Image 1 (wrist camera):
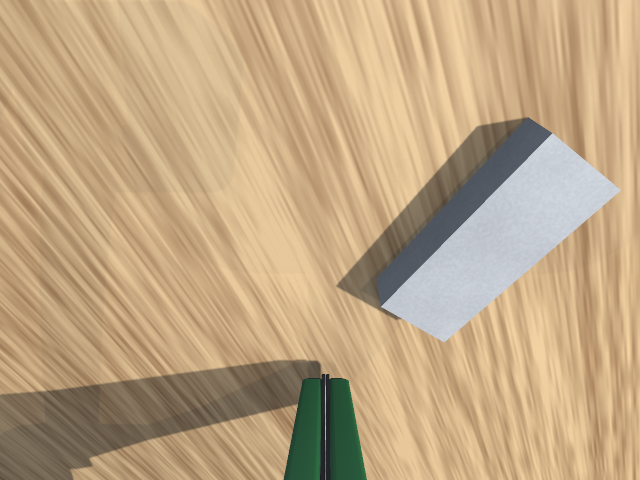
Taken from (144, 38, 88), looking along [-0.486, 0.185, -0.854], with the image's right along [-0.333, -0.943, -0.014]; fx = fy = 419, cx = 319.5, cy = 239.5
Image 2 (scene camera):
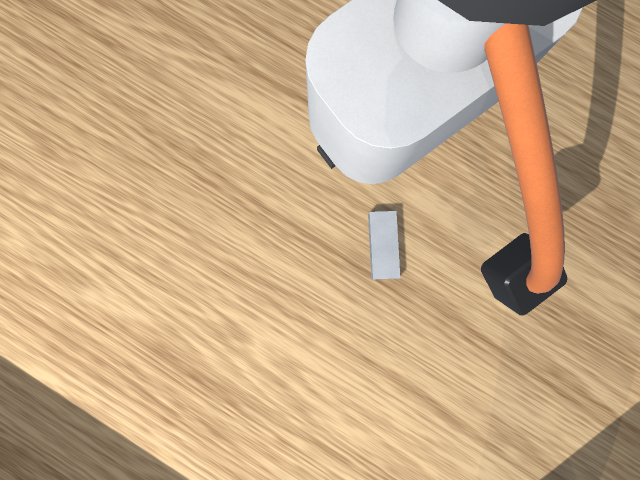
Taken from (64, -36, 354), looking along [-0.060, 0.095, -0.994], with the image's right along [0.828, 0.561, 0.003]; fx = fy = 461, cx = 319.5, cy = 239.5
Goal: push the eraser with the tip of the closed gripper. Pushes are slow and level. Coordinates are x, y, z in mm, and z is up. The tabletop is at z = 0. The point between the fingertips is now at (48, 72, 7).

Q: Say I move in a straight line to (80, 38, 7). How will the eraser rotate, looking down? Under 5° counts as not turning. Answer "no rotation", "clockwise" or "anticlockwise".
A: clockwise

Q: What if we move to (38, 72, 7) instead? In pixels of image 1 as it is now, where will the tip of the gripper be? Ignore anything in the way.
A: (336, 414)

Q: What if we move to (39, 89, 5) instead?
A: (284, 420)

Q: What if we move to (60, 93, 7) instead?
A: (242, 382)
